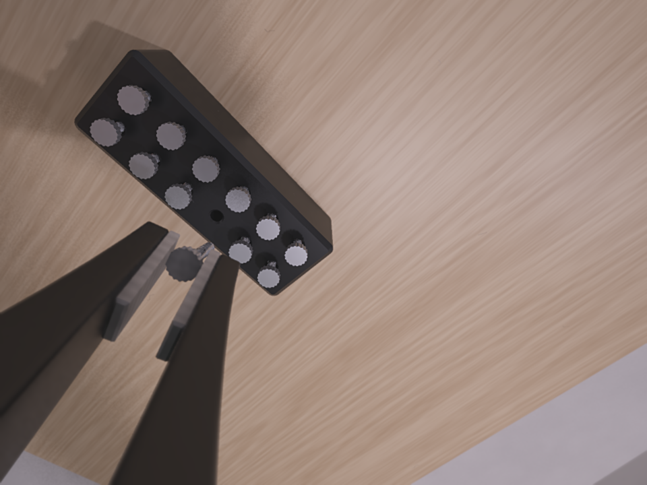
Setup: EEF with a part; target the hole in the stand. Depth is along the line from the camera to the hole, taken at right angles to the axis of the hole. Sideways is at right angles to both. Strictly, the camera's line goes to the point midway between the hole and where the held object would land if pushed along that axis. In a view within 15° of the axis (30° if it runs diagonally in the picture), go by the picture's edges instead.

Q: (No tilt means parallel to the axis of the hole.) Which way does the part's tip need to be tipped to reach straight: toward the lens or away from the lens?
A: Toward the lens, by 15°.
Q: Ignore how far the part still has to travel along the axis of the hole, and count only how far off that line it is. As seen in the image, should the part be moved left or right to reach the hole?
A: Left
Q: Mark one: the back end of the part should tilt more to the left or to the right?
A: right
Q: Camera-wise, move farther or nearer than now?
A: Farther
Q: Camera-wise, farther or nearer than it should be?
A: Nearer
